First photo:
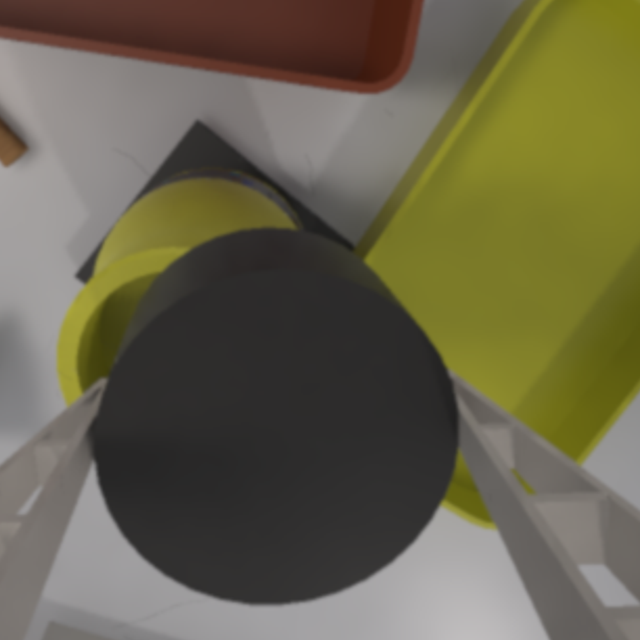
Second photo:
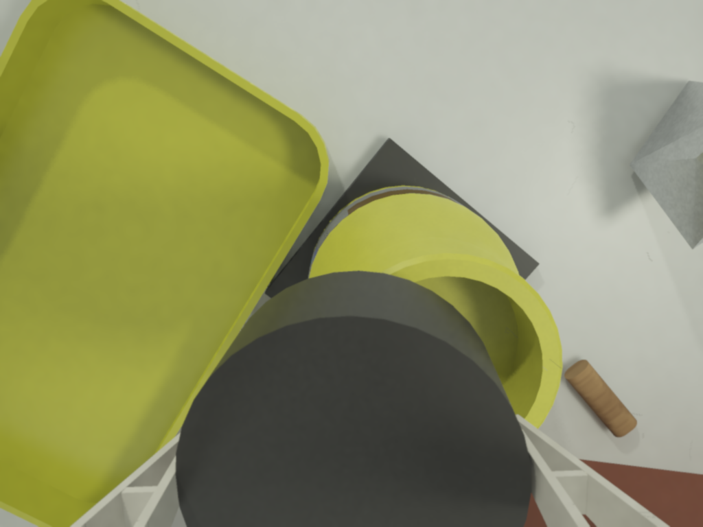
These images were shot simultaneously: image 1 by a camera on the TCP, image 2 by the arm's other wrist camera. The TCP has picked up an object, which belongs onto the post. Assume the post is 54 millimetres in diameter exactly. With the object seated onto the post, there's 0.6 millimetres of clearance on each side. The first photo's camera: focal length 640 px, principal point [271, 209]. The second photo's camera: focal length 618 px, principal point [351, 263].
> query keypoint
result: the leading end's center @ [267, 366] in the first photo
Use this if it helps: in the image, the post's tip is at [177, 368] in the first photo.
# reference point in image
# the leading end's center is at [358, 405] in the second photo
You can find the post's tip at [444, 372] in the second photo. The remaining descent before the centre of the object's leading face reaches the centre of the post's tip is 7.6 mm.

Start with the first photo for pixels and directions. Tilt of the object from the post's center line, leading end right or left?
left

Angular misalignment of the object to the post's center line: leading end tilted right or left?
left
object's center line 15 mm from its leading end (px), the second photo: [354, 440]

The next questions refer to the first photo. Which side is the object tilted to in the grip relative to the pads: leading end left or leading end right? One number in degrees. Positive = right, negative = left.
-4
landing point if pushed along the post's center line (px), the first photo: [267, 351]
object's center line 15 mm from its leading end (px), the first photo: [273, 401]

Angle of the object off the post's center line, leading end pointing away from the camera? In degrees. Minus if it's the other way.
+1
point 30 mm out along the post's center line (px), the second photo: [474, 439]
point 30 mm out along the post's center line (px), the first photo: [152, 444]
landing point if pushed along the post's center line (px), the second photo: [356, 389]

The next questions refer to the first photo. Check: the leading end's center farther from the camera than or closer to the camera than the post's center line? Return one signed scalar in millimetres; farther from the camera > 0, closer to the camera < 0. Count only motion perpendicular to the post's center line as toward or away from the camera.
-8

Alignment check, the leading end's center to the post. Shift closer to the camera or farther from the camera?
farther

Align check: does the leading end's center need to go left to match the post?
yes

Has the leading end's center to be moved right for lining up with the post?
no
